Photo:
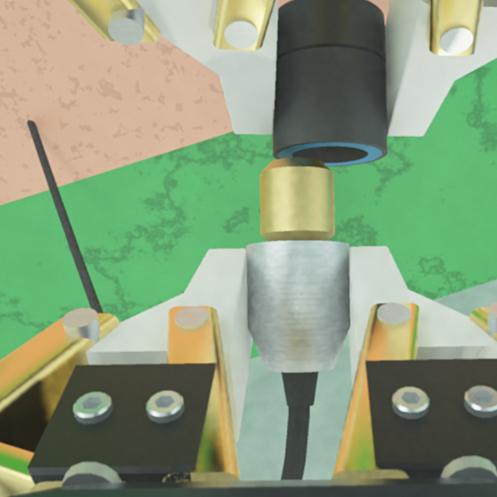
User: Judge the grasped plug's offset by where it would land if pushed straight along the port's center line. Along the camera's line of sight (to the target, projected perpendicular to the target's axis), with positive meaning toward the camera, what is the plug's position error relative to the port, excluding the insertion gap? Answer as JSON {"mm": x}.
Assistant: {"mm": 1}
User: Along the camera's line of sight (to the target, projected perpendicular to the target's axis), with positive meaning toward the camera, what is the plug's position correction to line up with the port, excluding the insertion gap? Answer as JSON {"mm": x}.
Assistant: {"mm": -1}
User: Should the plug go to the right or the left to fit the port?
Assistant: It should go to the right.
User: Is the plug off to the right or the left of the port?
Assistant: It's off to the left.
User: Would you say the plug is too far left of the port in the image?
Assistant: Yes
